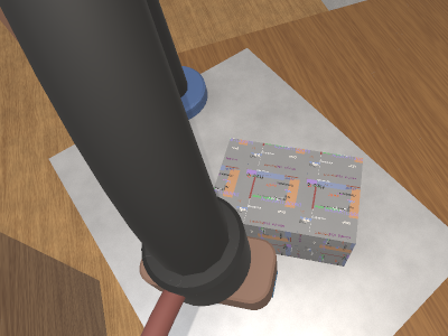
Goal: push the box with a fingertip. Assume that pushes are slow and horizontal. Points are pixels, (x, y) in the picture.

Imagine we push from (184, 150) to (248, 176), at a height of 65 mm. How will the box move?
It slides along with almost no turn.
